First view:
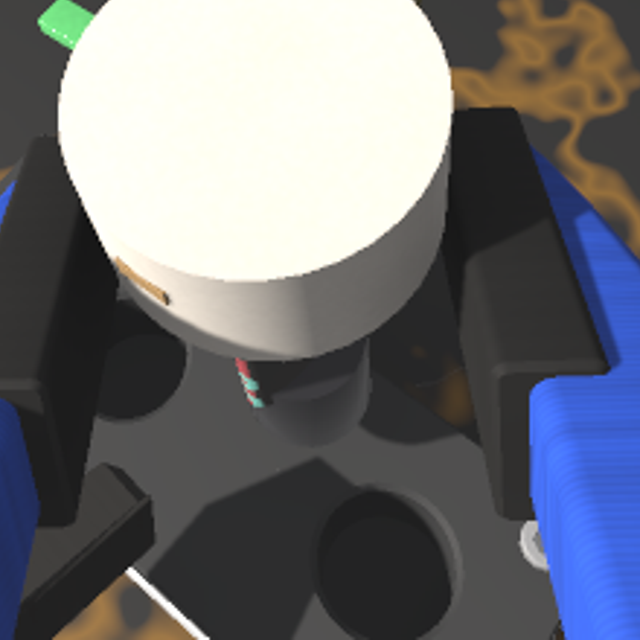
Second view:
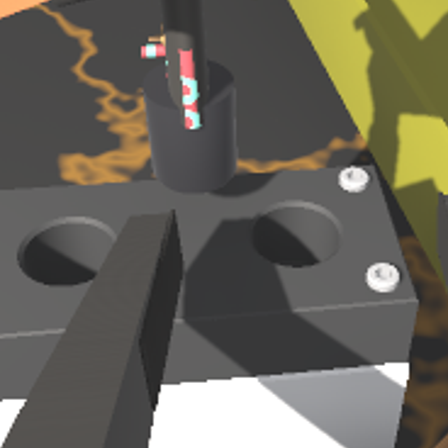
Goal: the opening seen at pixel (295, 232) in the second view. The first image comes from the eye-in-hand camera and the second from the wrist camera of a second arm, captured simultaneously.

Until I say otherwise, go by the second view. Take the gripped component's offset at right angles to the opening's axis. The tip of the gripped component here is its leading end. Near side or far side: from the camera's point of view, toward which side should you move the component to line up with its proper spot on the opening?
Near side
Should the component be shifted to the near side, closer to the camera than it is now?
Yes
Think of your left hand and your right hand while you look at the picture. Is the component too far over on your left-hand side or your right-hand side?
It's too far over on the left-hand side.
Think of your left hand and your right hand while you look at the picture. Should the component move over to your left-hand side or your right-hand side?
It should move over to the right-hand side.
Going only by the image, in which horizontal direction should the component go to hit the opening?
Rightward
